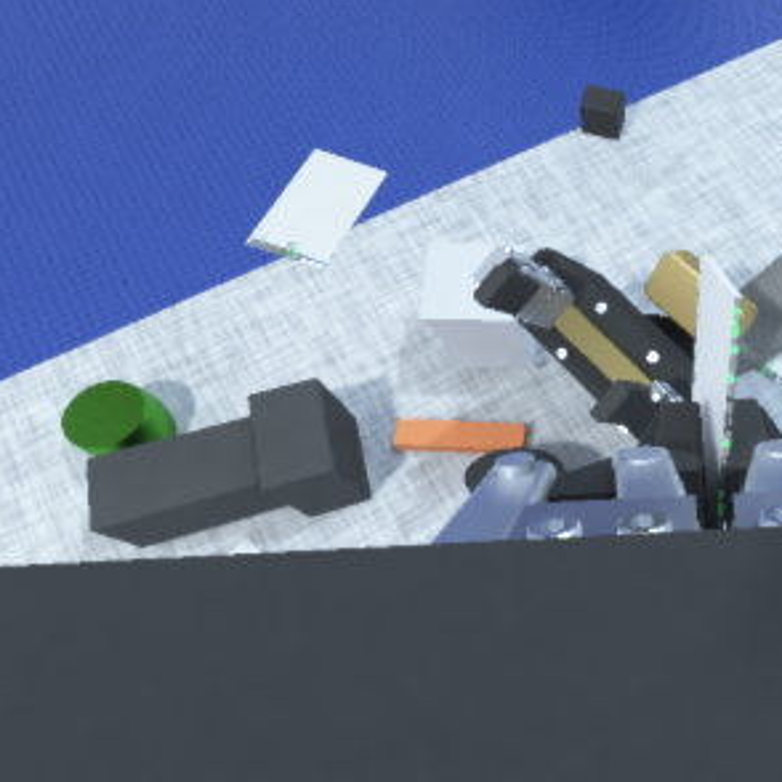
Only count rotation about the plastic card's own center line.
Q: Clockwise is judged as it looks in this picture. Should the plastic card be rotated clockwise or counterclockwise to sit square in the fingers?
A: counterclockwise
